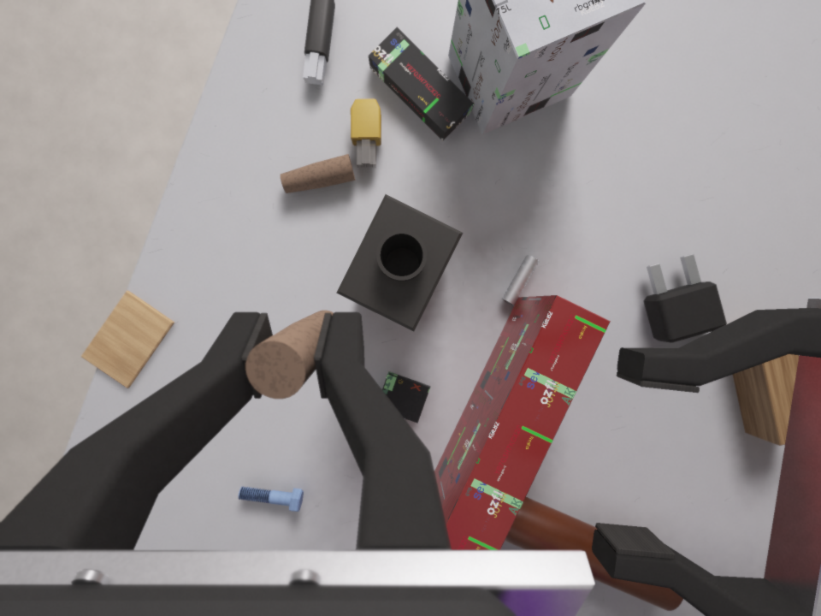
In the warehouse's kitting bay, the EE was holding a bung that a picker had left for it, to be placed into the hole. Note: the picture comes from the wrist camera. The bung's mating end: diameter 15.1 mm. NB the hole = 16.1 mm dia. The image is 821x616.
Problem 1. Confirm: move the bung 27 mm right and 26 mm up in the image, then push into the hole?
Not yet. Tilt the bung's tail end 8° right and 12° up in the image, pivoting on its tip. Then make that move, and push it straight in.
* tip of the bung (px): [325, 326]
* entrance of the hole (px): [401, 254]
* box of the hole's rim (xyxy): [380, 233, 422, 276]
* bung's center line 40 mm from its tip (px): [280, 366]
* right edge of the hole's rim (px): [422, 255]
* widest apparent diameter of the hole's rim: 43 px
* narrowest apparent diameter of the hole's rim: 42 px

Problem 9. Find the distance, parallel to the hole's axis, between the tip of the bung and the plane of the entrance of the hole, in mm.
Unclear from nearly end-on: probably 4 to 22 mm. A side view would help.
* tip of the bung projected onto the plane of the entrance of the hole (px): [330, 325]
